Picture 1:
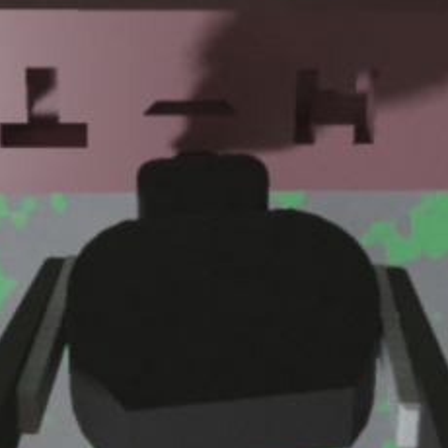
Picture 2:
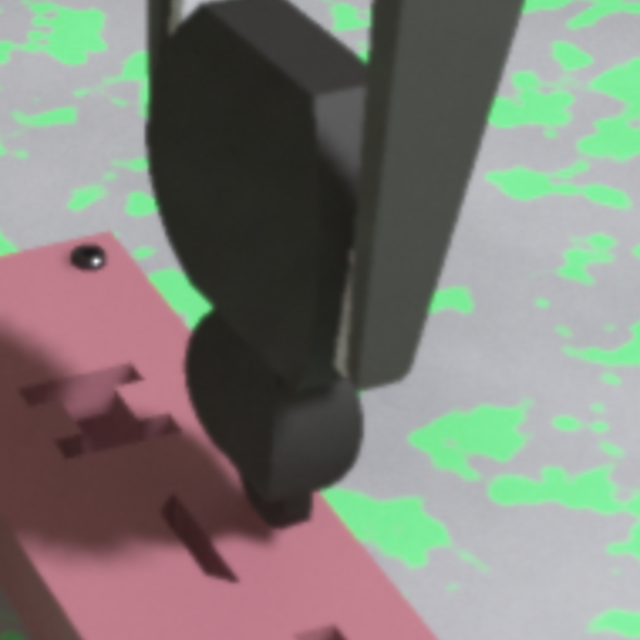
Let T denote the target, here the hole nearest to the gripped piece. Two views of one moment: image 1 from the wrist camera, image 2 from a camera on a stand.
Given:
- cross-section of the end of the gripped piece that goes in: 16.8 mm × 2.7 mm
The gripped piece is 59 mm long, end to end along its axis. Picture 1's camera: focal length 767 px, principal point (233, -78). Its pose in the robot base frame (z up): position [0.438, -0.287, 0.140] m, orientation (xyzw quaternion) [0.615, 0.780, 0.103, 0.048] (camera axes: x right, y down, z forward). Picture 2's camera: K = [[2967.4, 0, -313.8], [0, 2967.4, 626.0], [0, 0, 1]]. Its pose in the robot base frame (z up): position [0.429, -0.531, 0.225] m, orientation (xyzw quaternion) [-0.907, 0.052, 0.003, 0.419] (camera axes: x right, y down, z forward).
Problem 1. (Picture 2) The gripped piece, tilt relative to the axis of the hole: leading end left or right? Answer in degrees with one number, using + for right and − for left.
+2
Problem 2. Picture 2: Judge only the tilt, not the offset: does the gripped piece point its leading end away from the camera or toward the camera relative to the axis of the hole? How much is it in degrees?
5° toward
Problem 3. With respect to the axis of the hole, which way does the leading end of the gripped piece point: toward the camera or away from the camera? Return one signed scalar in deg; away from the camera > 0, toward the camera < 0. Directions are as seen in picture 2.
-5
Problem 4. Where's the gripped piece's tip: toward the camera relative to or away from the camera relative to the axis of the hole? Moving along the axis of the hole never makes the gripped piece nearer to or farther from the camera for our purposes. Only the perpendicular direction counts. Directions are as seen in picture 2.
away
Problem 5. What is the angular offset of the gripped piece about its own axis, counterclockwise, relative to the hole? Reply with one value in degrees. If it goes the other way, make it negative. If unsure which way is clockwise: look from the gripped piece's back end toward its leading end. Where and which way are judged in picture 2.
+1
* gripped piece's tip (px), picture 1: (194, 154)
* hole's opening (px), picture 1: (190, 107)
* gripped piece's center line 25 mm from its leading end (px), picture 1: (209, 239)
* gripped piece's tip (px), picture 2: (264, 515)
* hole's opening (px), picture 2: (194, 540)
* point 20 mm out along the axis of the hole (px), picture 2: (206, 397)
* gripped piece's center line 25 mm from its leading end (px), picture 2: (276, 324)
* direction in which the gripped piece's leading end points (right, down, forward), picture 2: [0.06, 0.81, 0.58]
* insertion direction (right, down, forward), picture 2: [0.05, 0.76, 0.65]
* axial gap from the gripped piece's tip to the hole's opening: 0.5 mm
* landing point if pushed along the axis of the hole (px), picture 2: (264, 518)
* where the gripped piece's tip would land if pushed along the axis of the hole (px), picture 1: (194, 152)
